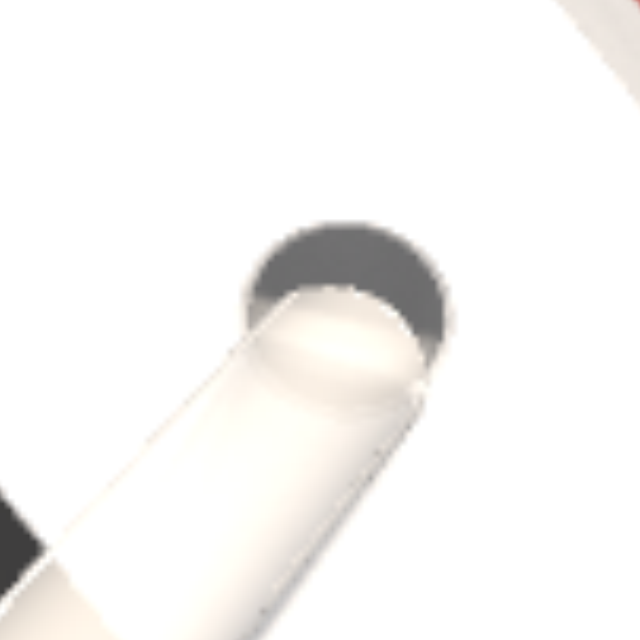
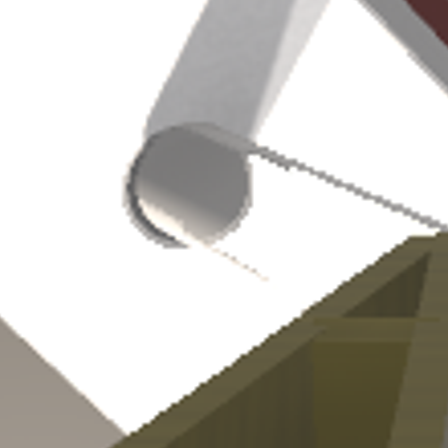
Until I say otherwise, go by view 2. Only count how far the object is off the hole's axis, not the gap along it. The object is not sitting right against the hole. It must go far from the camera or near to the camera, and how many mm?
Far from the camera, by 1.6 mm.
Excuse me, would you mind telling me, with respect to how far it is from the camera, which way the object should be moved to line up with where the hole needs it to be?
Farther from the camera
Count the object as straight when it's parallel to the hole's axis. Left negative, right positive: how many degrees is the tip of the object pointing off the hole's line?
-20°
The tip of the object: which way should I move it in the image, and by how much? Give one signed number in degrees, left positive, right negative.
-20°
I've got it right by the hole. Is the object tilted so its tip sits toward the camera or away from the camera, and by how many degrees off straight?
Tip away from the camera, 6°
